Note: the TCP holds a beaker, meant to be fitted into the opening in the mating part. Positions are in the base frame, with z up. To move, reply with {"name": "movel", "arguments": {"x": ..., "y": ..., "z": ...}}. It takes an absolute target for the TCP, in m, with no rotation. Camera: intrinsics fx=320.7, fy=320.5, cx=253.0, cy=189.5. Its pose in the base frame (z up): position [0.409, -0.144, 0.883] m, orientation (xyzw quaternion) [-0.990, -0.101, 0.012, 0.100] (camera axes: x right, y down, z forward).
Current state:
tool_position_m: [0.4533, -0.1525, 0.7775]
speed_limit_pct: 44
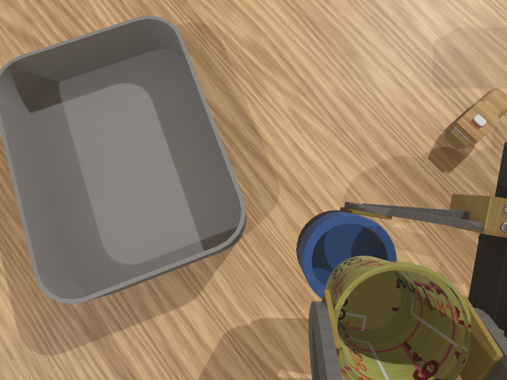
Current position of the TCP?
[0.4533, -0.1525, 0.7775]

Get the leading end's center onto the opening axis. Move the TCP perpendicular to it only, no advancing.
{"name": "movel", "arguments": {"x": 0.4505, "y": -0.1444, "z": 0.7794}}

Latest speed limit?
44%
